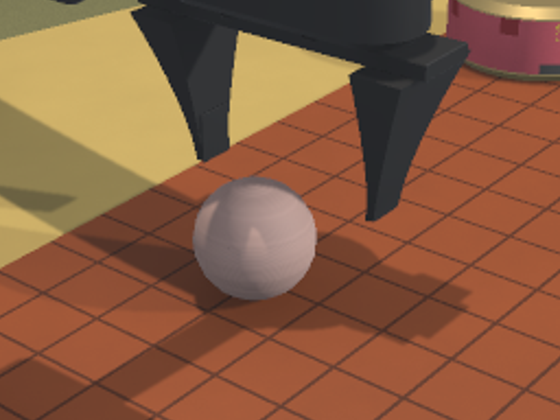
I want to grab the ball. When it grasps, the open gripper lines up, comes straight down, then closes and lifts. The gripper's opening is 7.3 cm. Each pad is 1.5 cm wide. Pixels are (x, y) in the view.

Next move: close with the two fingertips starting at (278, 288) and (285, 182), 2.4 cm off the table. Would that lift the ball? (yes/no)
yes
